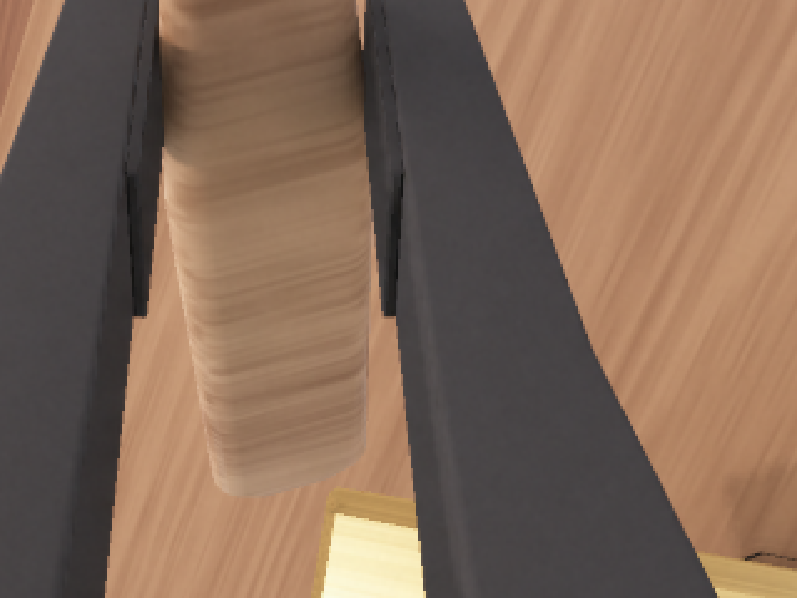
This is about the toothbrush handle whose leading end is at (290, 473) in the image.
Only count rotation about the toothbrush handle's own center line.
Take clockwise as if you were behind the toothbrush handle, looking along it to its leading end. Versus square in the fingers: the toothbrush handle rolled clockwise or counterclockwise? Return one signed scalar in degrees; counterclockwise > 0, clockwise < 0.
16
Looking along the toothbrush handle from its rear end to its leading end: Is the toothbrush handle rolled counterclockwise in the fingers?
Yes
